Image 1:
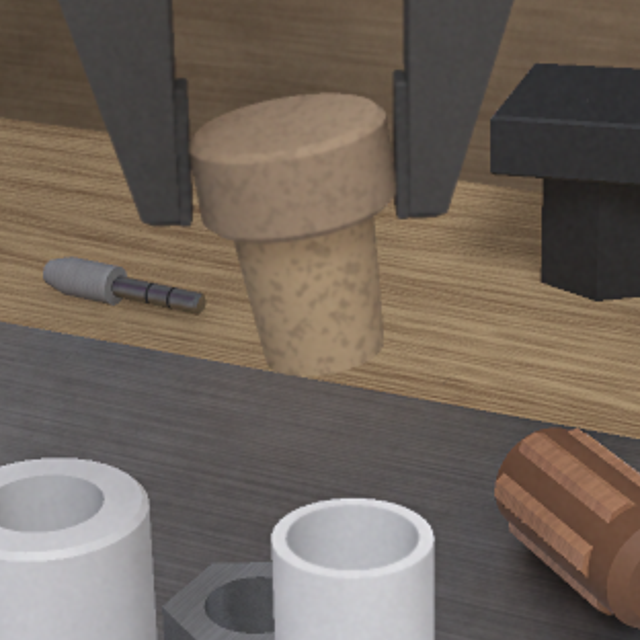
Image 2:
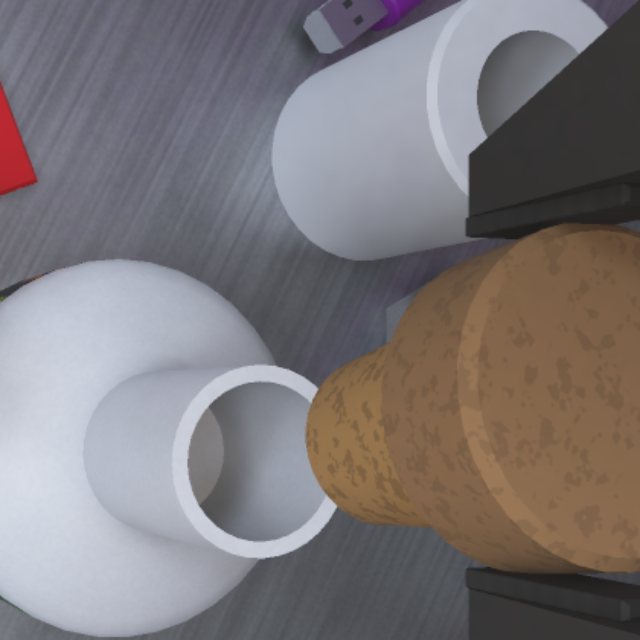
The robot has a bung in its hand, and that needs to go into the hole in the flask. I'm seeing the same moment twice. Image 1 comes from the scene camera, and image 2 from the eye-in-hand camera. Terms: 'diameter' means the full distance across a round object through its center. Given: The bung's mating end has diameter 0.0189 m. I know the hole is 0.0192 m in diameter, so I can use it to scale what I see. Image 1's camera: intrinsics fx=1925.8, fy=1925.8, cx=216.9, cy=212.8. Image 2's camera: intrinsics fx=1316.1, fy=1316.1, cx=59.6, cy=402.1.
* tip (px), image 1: (324, 350)
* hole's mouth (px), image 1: (352, 536)
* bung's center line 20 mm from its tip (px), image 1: (301, 214)
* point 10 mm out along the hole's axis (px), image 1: (351, 474)
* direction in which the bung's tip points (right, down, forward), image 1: [0.18, 0.93, 0.32]
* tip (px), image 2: (381, 440)
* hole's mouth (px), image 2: (261, 461)
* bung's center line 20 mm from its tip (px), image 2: (509, 414)
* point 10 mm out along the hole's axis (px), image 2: (301, 465)
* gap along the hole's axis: 30 mm
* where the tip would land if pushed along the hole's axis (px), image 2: (247, 433)
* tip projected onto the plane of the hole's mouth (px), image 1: (329, 543)

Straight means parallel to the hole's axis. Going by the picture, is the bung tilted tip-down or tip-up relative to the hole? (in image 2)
tip-down

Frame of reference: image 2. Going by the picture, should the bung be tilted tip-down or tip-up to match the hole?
tip-up

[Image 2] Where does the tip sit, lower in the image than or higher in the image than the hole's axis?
higher

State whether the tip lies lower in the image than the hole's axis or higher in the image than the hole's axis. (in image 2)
higher

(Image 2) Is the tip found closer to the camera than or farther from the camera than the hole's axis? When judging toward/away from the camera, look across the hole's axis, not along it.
closer

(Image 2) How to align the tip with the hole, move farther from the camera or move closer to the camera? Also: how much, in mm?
2 mm farther

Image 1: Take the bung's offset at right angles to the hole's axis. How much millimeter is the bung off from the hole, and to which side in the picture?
3 mm to the left
